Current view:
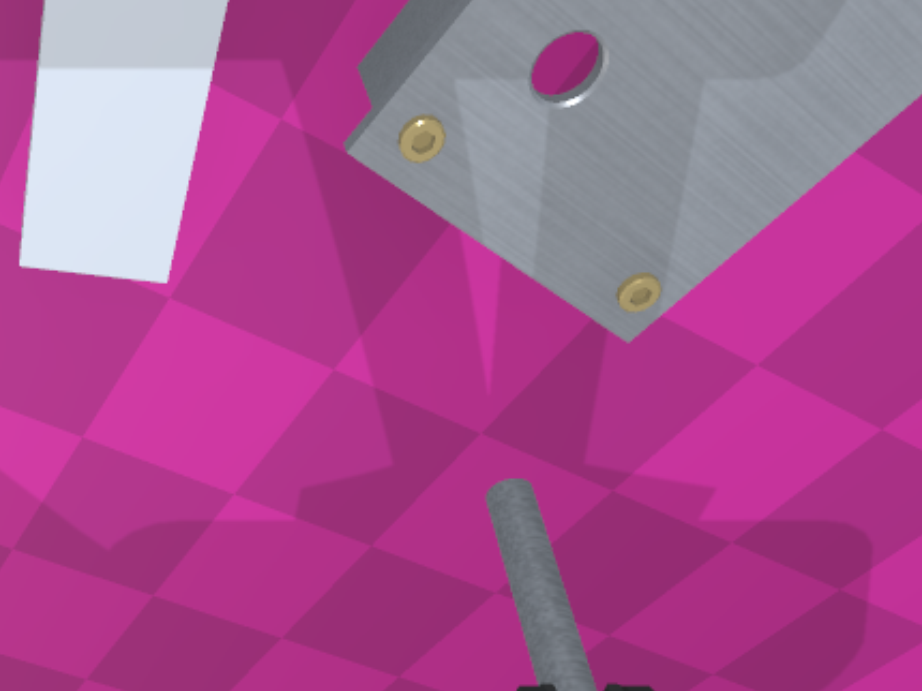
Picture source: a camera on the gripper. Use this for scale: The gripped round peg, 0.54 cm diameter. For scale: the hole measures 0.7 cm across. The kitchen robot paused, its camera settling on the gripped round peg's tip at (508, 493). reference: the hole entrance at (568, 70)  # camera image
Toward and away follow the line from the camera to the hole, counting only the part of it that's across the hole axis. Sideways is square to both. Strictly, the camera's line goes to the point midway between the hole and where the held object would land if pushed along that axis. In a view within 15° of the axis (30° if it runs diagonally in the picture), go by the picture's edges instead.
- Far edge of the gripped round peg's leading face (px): (516, 505)
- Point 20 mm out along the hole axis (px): (633, 165)
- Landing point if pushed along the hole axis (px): (475, 402)
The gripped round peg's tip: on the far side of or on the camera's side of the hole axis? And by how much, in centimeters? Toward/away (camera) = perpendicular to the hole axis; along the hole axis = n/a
Far side, 3.54 cm
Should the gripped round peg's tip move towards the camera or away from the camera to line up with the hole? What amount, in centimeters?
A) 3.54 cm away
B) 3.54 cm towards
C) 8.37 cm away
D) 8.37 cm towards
B
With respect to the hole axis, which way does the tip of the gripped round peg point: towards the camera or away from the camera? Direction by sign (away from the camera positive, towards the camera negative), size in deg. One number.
-4
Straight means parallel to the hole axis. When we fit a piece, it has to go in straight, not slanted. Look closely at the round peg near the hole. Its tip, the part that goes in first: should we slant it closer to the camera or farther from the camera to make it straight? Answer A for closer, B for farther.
B
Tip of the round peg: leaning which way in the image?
Right
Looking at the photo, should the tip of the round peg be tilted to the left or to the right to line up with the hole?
To the left.
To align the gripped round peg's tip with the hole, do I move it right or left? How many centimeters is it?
Right, 2.34 cm
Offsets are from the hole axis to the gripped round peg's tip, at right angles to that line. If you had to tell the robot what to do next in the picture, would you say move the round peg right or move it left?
I'd say move it right.
